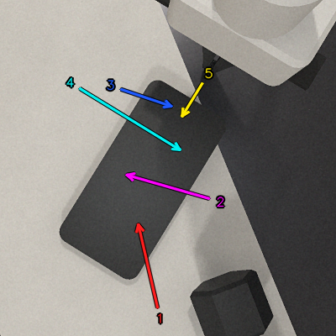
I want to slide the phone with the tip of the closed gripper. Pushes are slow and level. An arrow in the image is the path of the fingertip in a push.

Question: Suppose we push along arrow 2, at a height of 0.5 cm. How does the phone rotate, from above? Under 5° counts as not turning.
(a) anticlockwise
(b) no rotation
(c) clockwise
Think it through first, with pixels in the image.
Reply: The push goes from [208, 198] to [127, 175].
In the image, it goes mostly left.
The center of mass is at [143, 178].
The push's line passes through the center of mass.
Pushing left, through the center of mass, slides it with almost no turn.
Answer: b
